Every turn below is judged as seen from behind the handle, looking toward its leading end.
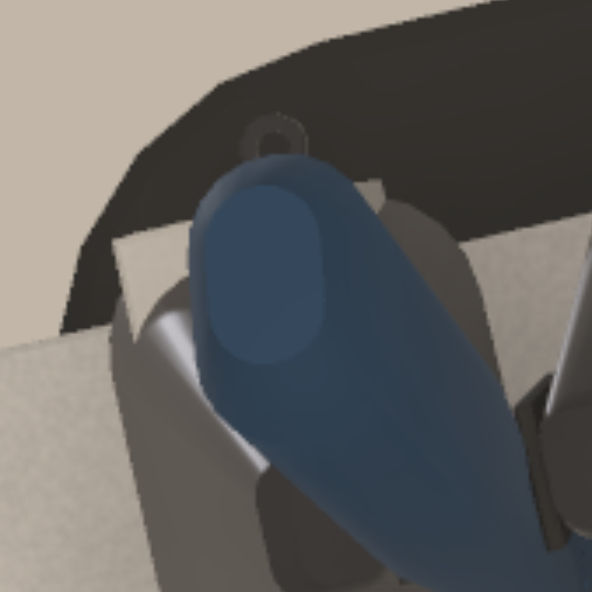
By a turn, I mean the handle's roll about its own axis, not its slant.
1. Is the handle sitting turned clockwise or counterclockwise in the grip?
counterclockwise
